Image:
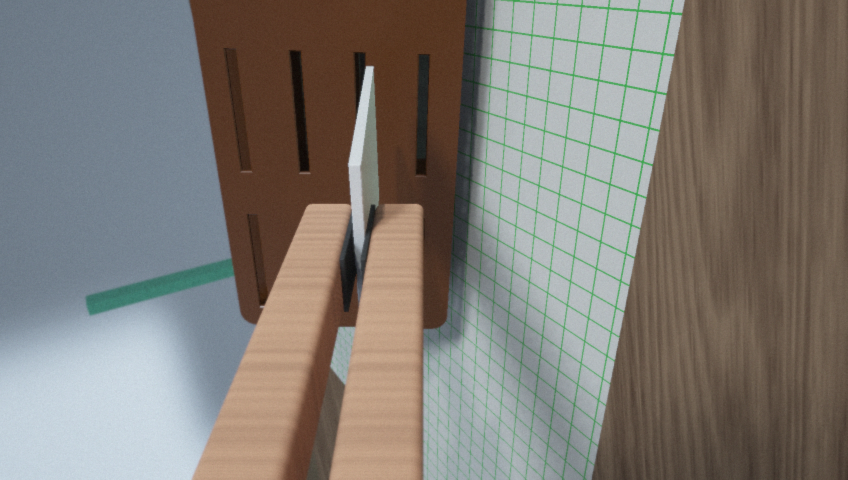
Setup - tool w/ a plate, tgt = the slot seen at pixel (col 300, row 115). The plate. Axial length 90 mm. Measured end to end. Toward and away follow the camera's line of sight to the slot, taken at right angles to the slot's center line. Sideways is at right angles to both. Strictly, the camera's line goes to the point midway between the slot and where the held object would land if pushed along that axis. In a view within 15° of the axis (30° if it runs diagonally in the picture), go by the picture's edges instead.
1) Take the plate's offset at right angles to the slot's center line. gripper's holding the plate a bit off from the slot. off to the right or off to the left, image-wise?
to the right
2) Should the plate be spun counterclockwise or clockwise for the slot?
Clockwise
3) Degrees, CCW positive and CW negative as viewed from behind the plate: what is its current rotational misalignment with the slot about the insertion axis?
2°
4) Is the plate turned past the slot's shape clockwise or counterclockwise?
counterclockwise
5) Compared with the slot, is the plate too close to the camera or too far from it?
Too close
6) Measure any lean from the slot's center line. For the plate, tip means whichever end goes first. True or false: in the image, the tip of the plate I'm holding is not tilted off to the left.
False
